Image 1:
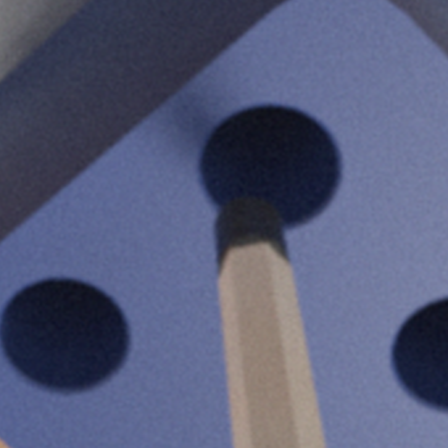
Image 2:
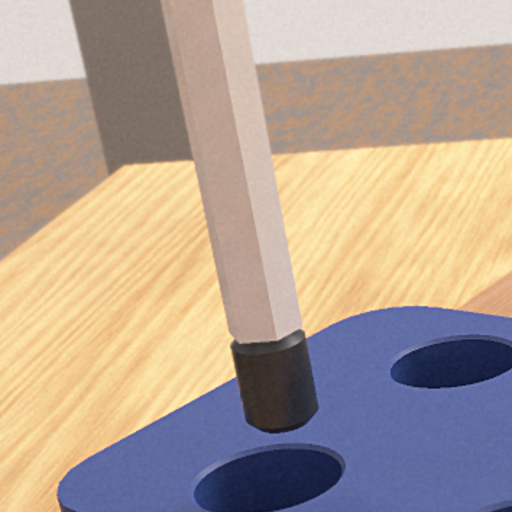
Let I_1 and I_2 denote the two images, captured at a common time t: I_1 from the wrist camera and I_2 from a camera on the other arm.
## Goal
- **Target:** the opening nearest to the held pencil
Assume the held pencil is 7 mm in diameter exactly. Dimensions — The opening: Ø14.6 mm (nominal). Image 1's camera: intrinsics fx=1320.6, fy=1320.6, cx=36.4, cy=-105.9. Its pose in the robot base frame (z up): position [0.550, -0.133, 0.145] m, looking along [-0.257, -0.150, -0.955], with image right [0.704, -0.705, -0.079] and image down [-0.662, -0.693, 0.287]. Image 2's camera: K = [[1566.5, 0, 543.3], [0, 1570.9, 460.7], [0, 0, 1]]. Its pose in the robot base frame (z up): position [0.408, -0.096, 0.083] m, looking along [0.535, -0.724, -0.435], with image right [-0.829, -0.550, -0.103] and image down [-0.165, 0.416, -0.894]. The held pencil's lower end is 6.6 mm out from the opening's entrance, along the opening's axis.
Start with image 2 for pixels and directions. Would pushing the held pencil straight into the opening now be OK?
No. Shift the held pencil 2.8 mm to the far side. Then guide it straight in.
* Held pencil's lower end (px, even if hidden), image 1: [247, 222]
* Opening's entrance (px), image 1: [269, 168]
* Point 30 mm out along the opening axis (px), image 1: [301, 341]
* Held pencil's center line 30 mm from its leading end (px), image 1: [274, 417]
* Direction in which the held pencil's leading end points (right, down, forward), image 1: [0.08, -0.29, 0.96]
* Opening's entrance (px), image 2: [267, 477]
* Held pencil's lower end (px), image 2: [283, 422]
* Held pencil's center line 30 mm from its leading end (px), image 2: [222, 107]
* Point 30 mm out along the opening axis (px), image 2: [207, 178]
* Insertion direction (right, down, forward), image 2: [0.10, 0.89, 0.44]
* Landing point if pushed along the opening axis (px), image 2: [295, 484]
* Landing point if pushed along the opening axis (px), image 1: [243, 190]
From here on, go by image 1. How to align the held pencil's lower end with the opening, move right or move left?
Right
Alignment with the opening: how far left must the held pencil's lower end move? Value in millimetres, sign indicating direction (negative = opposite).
-3.1
